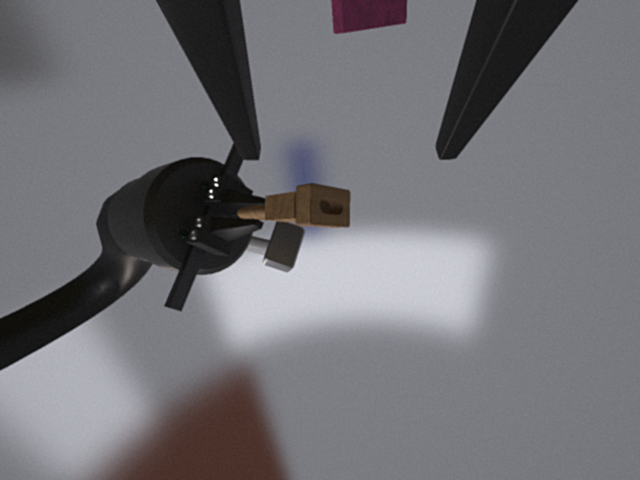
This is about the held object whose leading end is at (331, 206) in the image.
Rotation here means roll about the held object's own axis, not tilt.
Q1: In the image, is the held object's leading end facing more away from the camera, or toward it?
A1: Toward

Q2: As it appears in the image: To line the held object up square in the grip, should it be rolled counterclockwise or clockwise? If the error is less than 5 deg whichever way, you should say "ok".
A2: Clockwise

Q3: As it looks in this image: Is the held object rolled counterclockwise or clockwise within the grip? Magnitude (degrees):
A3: 22 deg counterclockwise

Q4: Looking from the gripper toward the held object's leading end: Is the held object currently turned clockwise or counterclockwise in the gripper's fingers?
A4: Clockwise

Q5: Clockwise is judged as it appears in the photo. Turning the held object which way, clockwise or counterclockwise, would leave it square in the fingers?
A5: Clockwise
